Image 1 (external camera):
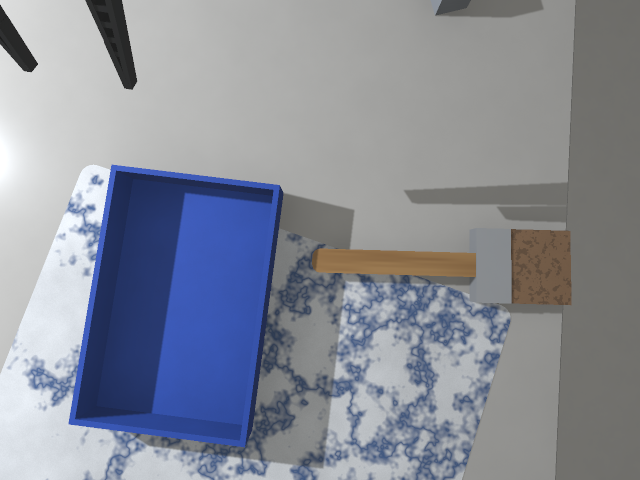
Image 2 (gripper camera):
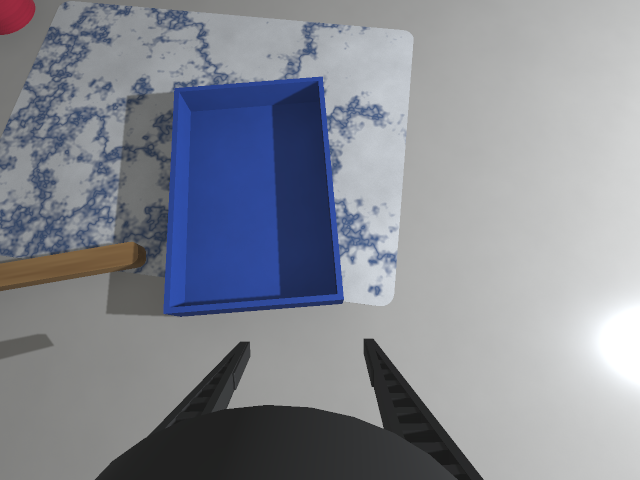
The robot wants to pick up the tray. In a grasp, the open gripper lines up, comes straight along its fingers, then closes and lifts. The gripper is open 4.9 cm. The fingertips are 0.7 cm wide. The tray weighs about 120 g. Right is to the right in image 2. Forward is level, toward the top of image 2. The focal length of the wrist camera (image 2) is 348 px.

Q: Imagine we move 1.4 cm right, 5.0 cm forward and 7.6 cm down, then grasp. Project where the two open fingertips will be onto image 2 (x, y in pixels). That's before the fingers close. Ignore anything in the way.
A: [298, 270] and [370, 268]

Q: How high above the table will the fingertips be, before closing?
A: 3.3 cm

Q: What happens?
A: The fingers miss it, and close on air.

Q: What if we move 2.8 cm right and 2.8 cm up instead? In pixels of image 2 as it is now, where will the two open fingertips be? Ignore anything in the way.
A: [311, 350] and [449, 346]

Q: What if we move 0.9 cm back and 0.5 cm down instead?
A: [251, 369] and [362, 367]
